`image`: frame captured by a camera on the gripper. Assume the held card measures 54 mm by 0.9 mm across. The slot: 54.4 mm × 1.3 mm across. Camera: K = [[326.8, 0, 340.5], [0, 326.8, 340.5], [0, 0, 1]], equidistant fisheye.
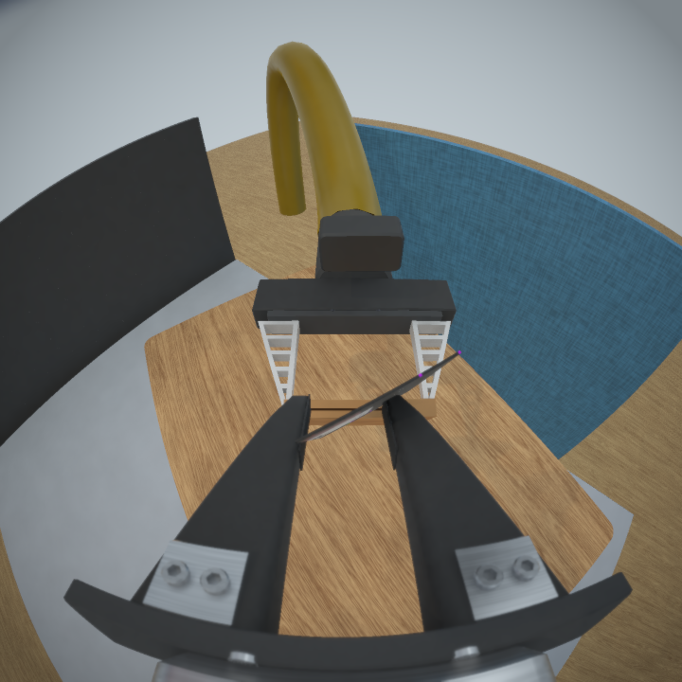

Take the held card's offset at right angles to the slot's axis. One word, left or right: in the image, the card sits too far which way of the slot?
right
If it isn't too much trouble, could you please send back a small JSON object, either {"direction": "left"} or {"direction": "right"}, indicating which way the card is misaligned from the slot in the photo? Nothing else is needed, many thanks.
{"direction": "right"}
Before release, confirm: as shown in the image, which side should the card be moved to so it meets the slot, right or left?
Left
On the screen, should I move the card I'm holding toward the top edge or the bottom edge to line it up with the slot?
top
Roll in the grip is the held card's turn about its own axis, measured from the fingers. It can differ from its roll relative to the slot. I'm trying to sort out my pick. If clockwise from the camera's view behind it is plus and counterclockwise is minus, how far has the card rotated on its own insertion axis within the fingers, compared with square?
-28°
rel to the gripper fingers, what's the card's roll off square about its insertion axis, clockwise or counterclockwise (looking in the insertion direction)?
counterclockwise
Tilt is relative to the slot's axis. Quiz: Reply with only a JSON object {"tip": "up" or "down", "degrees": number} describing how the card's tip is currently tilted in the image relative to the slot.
{"tip": "up", "degrees": 3}
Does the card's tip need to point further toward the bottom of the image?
Yes
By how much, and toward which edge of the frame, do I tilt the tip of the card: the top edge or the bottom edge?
3° toward the bottom edge
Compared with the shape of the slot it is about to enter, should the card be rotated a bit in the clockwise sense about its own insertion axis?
Yes
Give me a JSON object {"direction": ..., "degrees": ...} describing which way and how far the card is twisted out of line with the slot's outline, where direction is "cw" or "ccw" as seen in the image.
{"direction": "ccw", "degrees": 28}
